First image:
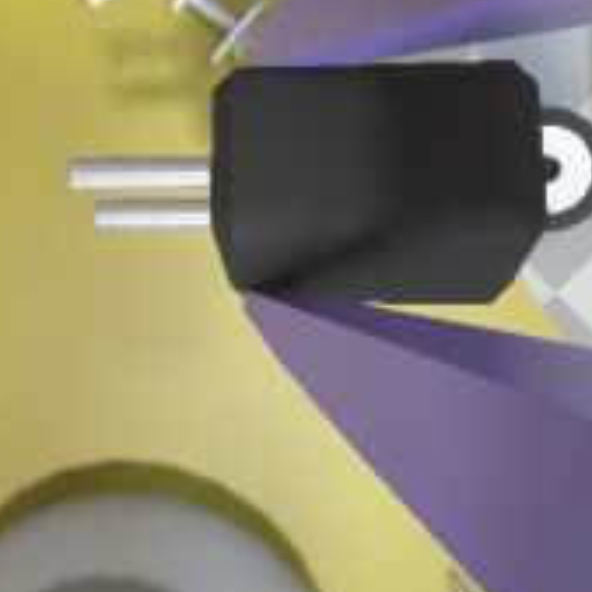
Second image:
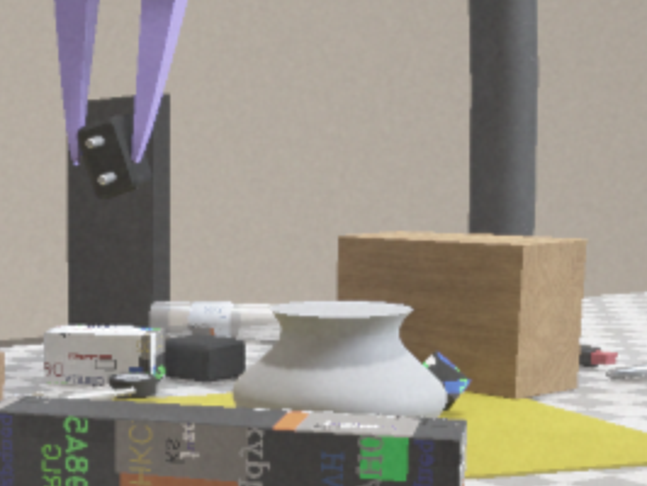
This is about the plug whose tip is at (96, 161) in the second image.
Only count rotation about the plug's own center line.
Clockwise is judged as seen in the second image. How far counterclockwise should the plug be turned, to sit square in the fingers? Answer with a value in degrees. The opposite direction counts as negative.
-18
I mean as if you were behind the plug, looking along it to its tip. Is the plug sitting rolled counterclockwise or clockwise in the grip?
clockwise
